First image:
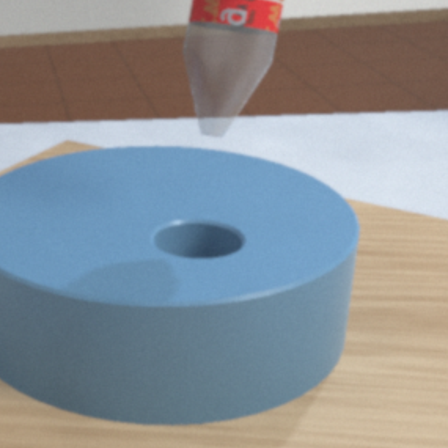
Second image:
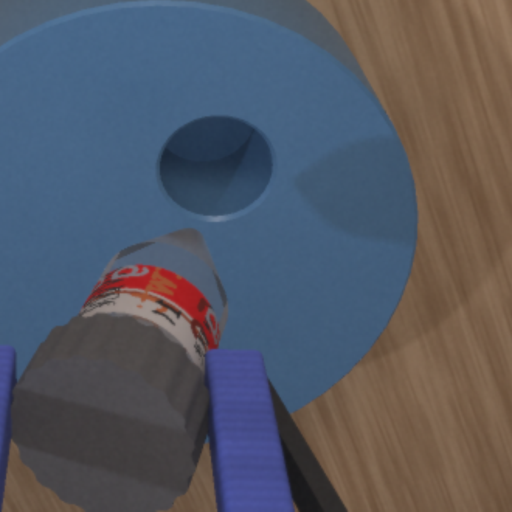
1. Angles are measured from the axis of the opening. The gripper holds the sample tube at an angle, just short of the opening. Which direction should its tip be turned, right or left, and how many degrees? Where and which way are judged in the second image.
Left, 18 degrees
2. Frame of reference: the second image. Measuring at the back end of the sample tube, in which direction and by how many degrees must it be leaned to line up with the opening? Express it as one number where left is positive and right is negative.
-18°
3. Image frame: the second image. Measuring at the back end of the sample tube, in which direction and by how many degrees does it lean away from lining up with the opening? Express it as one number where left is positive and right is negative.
+18°
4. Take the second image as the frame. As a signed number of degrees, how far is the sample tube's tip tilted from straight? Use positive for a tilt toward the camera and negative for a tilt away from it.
-5°
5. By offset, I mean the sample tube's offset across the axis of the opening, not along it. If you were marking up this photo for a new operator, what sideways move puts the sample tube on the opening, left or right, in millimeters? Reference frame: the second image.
Right, 6.1 mm
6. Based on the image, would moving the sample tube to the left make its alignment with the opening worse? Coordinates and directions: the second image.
Yes
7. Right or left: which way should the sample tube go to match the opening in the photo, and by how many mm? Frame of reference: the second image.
Right, 6.1 mm
